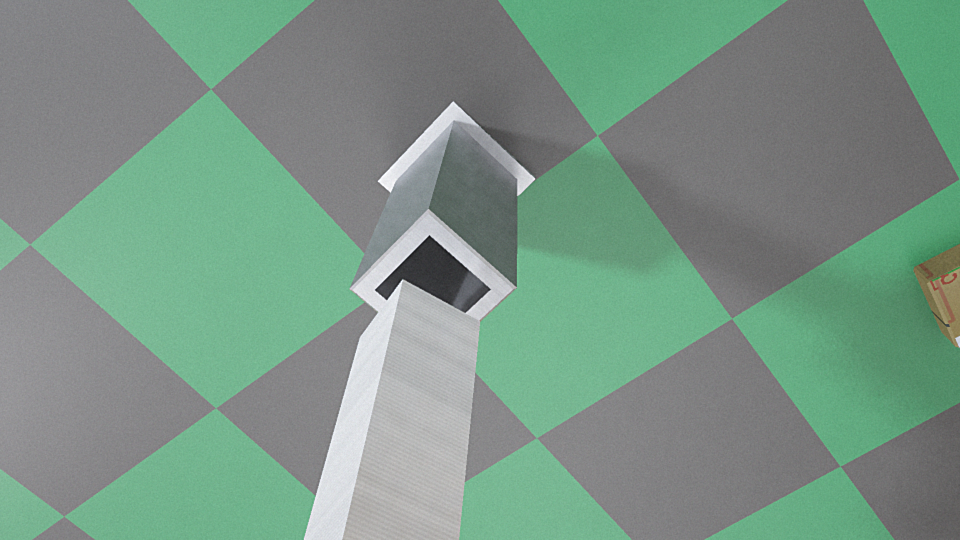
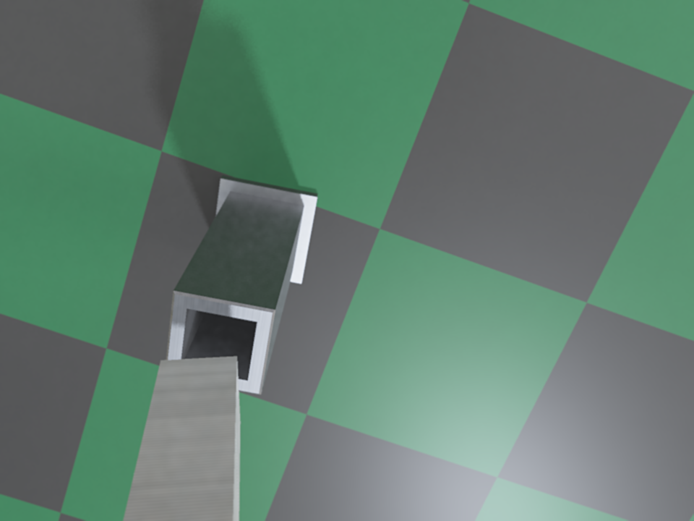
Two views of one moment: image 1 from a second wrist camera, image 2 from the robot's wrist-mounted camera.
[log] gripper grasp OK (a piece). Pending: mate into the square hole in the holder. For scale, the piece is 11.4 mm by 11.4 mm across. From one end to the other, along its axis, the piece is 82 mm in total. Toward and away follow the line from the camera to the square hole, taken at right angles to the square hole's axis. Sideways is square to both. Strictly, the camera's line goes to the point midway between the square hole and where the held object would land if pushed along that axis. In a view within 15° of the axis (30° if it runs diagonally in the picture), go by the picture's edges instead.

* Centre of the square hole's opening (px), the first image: (432,289)
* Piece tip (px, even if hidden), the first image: (419,326)
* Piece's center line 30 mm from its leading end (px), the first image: (384,512)
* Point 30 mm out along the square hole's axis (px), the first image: (407,404)
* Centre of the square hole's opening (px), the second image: (218,345)
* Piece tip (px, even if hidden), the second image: (201,389)
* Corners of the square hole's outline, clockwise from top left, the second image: (186,308), (257,321), (247,380), (179,368)
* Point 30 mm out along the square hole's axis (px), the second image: (173,460)
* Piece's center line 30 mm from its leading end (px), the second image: (187,513)
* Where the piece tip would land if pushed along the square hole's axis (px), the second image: (217,348)
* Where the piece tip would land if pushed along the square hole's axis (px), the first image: (429,286)

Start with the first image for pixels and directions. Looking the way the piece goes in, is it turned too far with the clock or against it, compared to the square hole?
Against it

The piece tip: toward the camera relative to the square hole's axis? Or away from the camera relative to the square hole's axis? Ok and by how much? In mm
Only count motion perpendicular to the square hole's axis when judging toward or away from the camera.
Toward, 0.3 mm

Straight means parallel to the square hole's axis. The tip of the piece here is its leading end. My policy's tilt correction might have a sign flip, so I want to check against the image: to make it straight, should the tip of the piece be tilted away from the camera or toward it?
The tip should be tilted away from the camera.

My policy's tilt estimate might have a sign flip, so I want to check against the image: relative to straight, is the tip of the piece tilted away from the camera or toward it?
The tip is tilted toward the camera.
